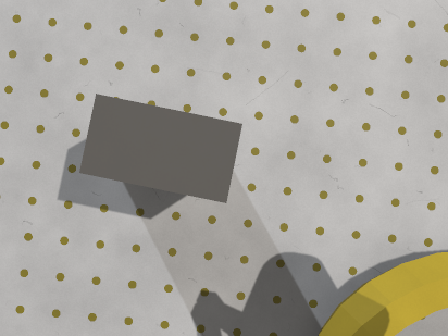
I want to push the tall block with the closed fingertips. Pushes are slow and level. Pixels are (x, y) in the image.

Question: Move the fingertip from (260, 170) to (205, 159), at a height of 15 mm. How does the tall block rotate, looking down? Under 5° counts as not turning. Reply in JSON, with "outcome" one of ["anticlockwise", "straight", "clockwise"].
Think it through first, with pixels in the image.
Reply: In the image, it goes mostly left.
The center of mass is at (163, 149).
The push's line passes through the center of mass.
Pushing left, through the center of mass, slides it with almost no turn.
Answer: {"outcome": "straight"}
